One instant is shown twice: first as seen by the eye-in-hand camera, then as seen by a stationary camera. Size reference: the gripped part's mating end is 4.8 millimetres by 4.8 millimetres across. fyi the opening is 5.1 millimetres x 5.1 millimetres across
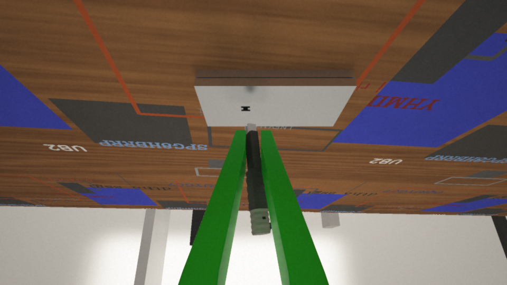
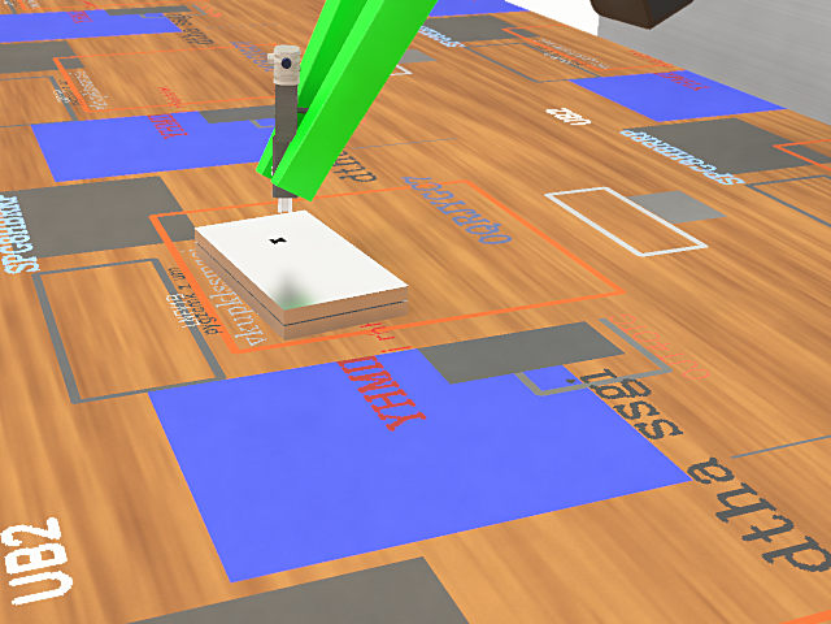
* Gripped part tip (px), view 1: (250, 125)
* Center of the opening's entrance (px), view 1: (245, 108)
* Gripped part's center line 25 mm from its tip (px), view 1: (254, 167)
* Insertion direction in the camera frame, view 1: [0.00, -0.91, 0.41]
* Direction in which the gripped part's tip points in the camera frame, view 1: [-0.10, -0.91, 0.41]
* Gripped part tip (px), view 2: (285, 209)
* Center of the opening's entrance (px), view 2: (278, 240)
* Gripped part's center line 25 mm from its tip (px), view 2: (285, 143)
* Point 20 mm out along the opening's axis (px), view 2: (276, 187)
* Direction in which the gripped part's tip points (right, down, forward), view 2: [-0.06, 0.87, 0.48]
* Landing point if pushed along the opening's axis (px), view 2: (286, 242)
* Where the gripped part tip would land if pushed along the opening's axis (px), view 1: (250, 106)
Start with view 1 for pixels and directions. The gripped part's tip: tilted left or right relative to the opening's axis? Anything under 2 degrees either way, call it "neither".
Left
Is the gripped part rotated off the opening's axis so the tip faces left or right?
Left
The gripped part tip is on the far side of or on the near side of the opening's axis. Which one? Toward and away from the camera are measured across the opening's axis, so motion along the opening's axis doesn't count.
Near side
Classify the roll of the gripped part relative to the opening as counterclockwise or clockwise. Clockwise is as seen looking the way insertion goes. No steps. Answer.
Clockwise
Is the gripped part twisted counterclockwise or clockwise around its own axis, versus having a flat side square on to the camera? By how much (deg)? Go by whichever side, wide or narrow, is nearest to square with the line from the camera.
Can't tell exactly from this view: somewhere between 71 degrees clockwise and 17 degrees clockwise. I'd look again from closer, or from another side.
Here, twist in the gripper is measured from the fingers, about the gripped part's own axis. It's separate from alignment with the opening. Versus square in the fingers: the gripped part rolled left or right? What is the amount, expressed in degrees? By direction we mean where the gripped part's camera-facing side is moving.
Hard to tell from this view: probably between 13 degrees right and 42 degrees right. I'd look again from closer, or from another side.
